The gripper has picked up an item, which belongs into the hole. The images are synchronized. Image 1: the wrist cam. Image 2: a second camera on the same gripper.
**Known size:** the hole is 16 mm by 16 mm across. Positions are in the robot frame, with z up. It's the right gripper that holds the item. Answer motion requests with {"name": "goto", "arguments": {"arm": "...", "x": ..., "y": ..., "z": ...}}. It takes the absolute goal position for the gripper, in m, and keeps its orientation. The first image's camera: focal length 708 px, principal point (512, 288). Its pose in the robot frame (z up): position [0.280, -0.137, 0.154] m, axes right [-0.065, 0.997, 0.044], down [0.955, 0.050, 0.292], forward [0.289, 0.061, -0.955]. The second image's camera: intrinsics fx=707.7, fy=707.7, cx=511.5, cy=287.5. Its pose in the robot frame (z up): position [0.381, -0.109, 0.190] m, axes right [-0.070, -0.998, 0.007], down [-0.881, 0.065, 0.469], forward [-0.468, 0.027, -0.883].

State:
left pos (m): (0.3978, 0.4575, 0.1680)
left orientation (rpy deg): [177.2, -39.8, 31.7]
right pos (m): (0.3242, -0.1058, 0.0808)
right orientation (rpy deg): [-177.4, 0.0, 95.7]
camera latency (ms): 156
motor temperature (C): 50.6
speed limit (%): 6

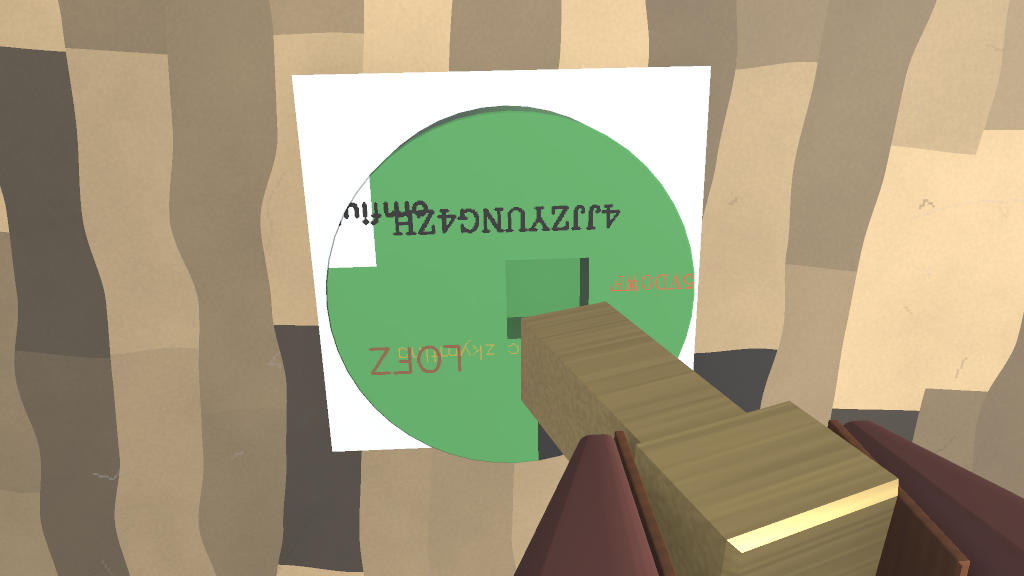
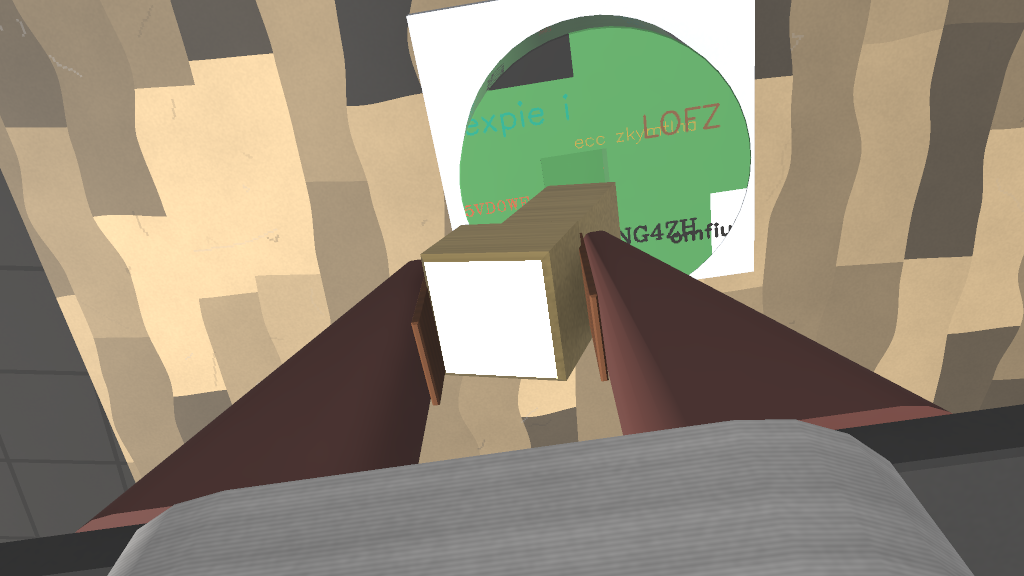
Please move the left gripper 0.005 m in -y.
{"name": "goto", "arguments": {"arm": "left", "x": 0.3978, "y": 0.4525, "z": 0.1680}}
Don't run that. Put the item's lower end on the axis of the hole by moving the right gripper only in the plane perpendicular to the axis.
{"name": "goto", "arguments": {"arm": "right", "x": 0.3232, "y": -0.1059, "z": 0.0808}}
